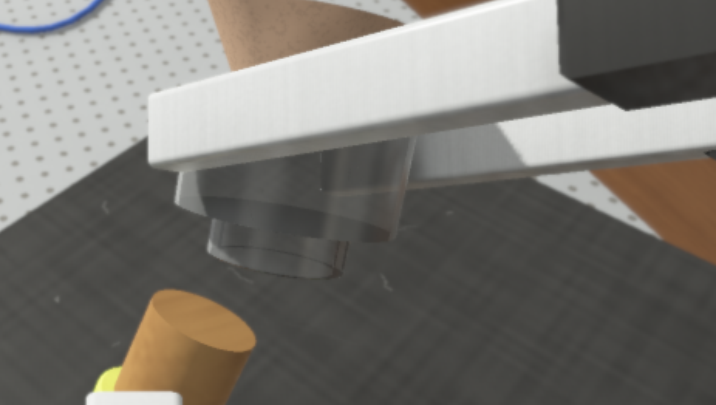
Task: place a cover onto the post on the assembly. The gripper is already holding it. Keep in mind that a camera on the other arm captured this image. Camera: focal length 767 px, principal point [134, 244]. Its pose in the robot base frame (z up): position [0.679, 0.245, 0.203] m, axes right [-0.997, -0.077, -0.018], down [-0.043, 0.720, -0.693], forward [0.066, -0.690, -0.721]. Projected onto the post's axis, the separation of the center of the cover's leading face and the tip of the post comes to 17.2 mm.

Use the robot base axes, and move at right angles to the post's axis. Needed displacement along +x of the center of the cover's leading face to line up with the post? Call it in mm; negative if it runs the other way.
+8
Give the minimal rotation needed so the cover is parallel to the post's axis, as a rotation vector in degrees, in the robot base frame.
[-8, -11, -9]
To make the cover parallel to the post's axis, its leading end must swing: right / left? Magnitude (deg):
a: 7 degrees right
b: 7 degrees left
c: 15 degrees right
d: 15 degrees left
d
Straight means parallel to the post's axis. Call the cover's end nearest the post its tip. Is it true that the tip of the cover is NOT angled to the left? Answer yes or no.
yes
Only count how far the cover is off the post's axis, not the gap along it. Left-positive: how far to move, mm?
8 mm
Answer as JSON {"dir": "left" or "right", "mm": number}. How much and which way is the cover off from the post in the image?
{"dir": "right", "mm": 8}
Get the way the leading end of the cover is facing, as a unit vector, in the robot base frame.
[0.11, 0.58, -0.81]
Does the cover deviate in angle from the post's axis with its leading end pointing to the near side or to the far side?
Near side
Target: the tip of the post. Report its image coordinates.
[203, 319]
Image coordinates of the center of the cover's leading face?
[274, 261]
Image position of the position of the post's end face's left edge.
[153, 294]
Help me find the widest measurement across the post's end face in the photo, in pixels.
113
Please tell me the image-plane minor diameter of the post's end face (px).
42
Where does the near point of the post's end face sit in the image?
[192, 339]
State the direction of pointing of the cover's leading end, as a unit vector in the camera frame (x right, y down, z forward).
[-0.14, 0.97, 0.19]
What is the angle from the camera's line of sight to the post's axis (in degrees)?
68
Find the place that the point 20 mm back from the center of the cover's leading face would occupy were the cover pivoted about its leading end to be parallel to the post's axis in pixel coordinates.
[317, 172]
